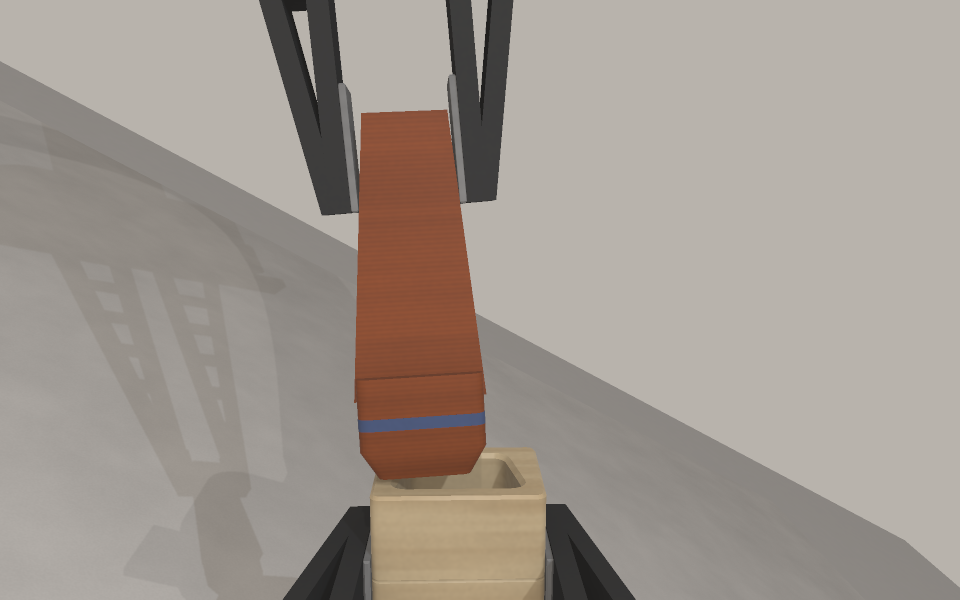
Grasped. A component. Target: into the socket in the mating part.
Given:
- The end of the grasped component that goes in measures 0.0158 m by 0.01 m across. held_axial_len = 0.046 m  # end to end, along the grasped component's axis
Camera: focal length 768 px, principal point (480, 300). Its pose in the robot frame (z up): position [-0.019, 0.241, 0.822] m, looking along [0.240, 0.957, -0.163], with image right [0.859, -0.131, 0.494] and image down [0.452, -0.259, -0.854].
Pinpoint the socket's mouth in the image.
(458, 469)

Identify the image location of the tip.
(425, 467)

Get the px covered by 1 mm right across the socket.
7.5

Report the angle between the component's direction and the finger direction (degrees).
3°

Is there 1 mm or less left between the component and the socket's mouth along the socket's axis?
Yes

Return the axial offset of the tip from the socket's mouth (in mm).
0.7 mm

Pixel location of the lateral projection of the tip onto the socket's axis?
(458, 464)

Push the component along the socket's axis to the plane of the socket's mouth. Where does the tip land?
(425, 472)

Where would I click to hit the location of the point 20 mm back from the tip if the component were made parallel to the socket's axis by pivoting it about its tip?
(423, 319)

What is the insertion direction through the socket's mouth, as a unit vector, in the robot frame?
[0.49, -0.07, -0.87]

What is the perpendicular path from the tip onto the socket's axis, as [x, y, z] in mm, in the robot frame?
[3.9, 0.4, 2.1]

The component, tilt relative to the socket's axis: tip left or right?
Right

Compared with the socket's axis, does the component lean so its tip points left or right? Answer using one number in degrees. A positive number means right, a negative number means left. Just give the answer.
3

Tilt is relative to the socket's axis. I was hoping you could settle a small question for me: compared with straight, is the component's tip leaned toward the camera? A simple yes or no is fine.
Yes

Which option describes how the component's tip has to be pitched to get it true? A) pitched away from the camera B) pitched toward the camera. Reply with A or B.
A

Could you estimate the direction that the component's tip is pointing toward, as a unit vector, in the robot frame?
[0.51, -0.17, -0.84]

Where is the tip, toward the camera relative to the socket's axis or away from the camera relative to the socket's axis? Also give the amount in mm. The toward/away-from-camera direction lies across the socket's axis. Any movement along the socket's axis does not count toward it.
Toward, 0.8 mm

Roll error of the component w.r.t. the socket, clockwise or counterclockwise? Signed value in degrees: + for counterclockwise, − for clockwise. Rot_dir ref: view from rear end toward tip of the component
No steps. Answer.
3

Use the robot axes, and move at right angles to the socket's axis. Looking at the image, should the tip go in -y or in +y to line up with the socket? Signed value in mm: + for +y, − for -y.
0.4

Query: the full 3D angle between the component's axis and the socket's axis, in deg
7°
